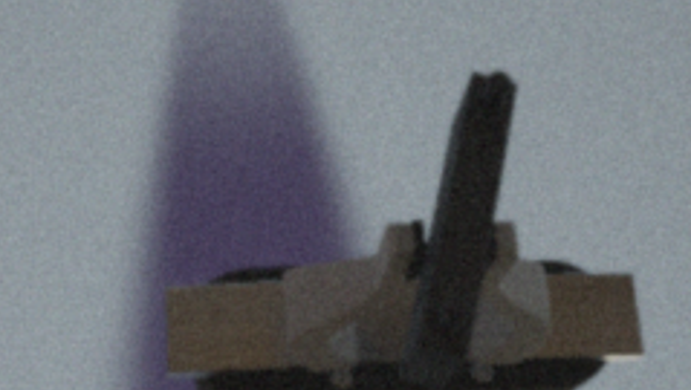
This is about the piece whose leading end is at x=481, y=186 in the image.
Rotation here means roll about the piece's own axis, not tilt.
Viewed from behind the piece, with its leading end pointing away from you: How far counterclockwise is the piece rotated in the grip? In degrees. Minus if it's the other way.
17

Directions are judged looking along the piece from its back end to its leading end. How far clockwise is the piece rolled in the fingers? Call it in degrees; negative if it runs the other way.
-17

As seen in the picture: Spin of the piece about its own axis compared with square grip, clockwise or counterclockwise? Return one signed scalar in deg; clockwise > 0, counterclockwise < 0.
17

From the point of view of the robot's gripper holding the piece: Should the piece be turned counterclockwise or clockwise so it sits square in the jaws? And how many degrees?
clockwise, 17°
